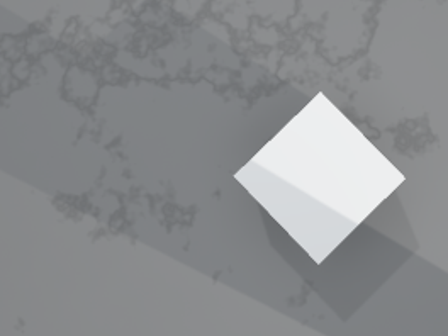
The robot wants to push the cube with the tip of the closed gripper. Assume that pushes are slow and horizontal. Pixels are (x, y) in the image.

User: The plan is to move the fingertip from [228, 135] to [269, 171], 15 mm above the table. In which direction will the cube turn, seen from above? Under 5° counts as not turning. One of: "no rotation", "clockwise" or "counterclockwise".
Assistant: counterclockwise
